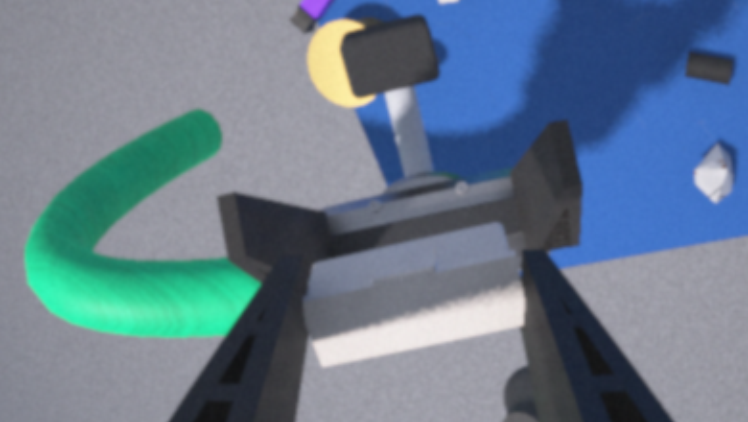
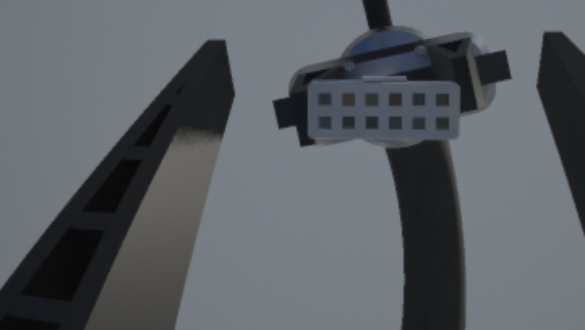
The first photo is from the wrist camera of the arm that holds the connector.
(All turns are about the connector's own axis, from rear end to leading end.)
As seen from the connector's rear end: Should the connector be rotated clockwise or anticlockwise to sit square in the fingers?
clockwise
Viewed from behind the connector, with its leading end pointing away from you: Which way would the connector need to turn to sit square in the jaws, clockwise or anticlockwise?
clockwise
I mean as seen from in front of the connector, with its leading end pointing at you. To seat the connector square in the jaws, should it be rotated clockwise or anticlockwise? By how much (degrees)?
13° anticlockwise
